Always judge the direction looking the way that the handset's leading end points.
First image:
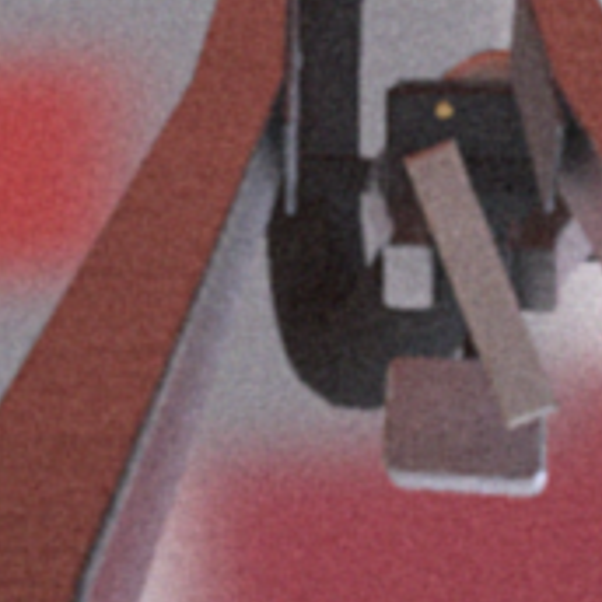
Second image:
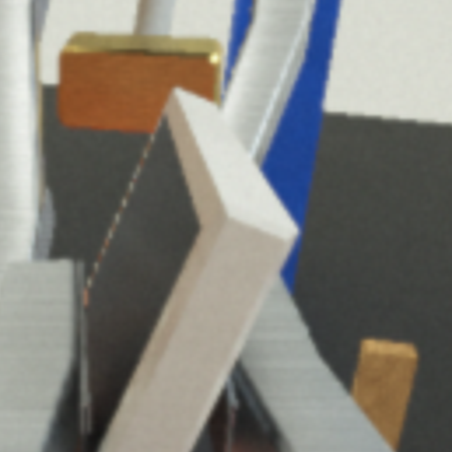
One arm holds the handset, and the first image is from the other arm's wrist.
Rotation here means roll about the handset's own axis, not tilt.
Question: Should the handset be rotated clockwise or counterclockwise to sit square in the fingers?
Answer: counterclockwise
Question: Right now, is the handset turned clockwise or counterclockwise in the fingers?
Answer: clockwise
